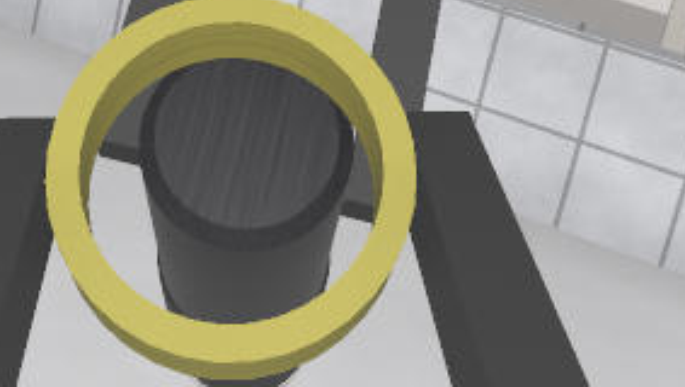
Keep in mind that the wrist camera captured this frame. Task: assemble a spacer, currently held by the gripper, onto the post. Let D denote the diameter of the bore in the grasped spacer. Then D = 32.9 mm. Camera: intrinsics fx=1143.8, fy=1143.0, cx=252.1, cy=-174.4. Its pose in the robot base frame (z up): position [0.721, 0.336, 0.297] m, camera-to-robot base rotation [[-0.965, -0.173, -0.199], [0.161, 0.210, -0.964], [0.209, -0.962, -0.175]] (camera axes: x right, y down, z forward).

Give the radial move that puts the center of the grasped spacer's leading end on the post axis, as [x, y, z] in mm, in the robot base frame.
[-1.4, -4.6, 5.0]
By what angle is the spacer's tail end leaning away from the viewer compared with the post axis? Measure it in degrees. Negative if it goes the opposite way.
0
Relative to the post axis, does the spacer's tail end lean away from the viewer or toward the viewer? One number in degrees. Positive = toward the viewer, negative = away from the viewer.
0
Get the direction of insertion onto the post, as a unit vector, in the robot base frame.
[-0.25, -0.67, -0.70]
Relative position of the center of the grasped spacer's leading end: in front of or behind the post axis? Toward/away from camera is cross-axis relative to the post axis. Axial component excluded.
In front
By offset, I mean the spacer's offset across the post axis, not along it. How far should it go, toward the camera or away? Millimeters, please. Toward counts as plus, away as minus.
-6.8 mm
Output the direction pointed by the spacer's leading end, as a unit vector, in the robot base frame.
[-0.25, -0.67, -0.70]
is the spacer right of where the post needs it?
no
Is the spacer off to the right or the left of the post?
It's off to the left.
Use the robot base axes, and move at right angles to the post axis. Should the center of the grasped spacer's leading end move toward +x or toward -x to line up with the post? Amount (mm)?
-x, 1.4 mm
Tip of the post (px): (246, 134)
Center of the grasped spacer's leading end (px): (231, 191)
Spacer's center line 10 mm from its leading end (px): (231, 162)
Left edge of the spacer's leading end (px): (58, 190)
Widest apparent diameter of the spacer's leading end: 349 px
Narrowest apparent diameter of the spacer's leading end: 345 px
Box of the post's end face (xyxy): [154, 49, 338, 228]
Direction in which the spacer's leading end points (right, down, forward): [-0.01, 0.57, 0.82]
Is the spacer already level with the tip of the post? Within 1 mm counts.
Yes
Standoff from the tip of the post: 0.2 mm
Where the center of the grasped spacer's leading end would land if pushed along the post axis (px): (231, 191)
